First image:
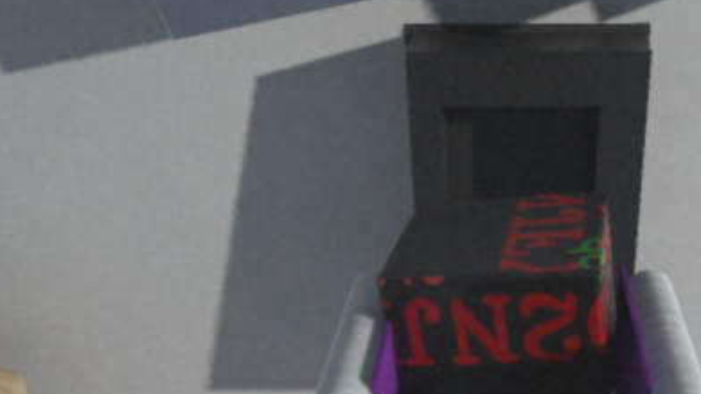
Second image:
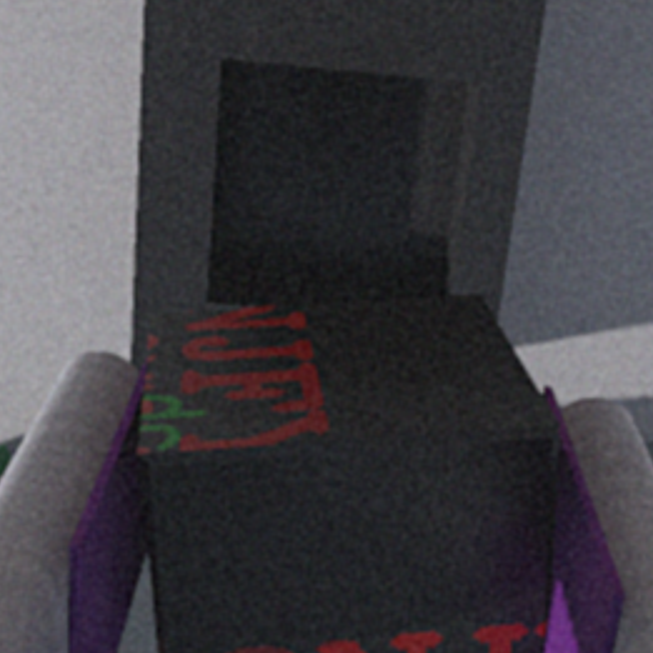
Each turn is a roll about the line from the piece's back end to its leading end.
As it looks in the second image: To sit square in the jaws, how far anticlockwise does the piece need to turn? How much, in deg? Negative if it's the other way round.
-7
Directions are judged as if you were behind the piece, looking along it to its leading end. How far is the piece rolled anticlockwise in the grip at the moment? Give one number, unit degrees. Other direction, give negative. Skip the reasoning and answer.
7
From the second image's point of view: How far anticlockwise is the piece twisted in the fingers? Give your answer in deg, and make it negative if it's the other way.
7
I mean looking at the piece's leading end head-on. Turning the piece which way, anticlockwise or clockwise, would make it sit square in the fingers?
Anticlockwise
